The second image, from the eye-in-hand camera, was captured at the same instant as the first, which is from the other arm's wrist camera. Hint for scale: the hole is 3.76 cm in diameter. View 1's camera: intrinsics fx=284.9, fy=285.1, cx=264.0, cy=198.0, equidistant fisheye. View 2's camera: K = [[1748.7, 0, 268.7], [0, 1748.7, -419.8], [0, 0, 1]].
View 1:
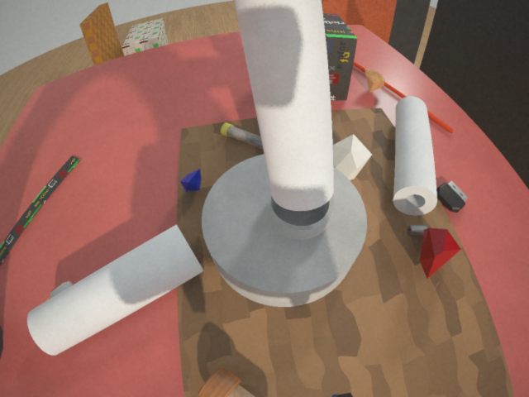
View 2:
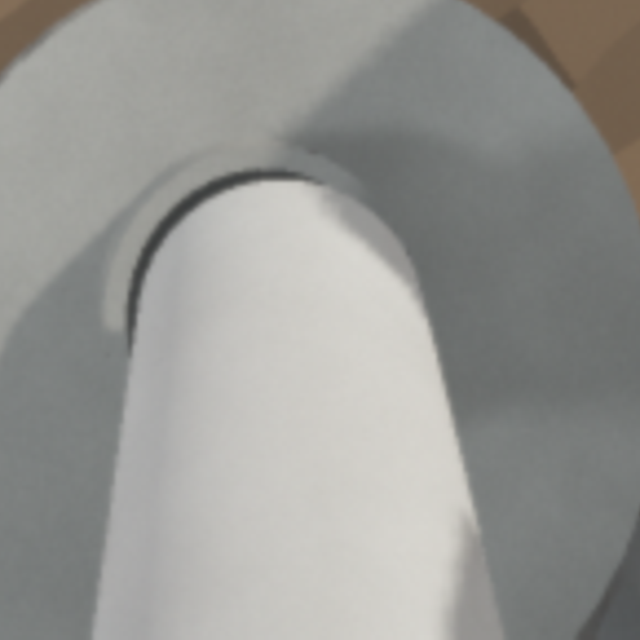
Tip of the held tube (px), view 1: [302, 189]
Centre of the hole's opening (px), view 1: [300, 200]
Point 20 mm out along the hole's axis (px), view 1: [302, 180]
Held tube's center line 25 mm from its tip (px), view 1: [298, 154]
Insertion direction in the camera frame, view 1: [0.03, 0.59, 0.80]
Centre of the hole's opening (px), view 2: [262, 312]
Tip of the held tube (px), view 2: [281, 322]
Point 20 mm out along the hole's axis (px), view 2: [285, 341]
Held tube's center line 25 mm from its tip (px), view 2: [285, 416]
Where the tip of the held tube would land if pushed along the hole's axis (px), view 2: [267, 305]
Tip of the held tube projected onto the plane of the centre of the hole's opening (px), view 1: [301, 201]

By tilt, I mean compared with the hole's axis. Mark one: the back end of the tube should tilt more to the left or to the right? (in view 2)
right

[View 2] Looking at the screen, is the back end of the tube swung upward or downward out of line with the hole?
downward

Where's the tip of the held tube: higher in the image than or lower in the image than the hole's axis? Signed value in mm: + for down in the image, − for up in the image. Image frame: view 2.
-0.9
